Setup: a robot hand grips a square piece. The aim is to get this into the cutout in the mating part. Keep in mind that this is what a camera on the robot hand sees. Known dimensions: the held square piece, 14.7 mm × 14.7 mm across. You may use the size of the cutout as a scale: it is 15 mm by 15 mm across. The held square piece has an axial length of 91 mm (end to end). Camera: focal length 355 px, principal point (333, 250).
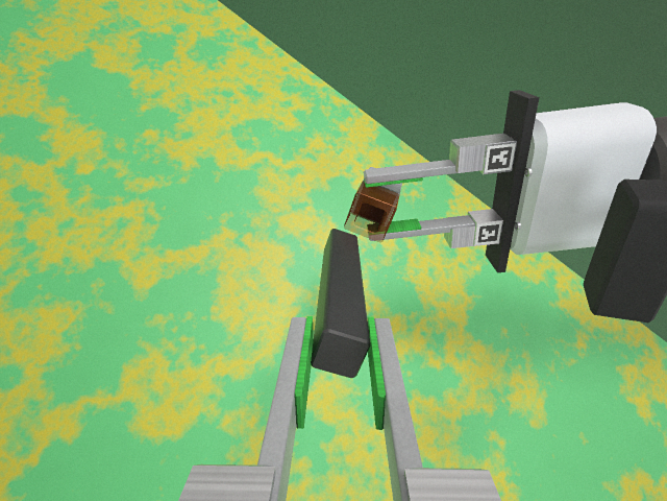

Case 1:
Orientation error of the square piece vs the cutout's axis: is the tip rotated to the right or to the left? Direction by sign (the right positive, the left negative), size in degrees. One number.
-9.3
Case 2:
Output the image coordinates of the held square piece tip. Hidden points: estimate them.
(340, 243)
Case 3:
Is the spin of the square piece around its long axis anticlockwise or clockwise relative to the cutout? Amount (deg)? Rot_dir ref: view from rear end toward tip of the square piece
clockwise, 0.7°
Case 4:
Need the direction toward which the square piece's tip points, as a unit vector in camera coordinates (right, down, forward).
[0.02, -0.38, 0.93]
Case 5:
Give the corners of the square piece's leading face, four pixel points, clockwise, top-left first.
(332, 228), (356, 236), (348, 258), (324, 251)
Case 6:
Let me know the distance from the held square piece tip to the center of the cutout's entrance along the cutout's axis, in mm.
23 mm
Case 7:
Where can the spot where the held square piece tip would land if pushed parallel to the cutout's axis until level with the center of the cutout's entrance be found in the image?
(349, 225)
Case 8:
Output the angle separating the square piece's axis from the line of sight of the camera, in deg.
21.1°
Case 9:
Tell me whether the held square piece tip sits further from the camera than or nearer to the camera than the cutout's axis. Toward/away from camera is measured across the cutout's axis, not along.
further
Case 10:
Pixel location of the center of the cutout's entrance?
(369, 218)
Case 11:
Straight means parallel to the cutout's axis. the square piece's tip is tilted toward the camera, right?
no
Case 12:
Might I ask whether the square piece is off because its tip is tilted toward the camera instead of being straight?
No
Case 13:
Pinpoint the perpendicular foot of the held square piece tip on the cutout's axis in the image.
(362, 236)
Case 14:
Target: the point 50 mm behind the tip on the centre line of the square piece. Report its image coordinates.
(340, 289)
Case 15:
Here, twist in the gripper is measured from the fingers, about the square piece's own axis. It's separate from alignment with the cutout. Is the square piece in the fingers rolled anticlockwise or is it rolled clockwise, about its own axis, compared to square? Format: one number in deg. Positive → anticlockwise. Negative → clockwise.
-18.8
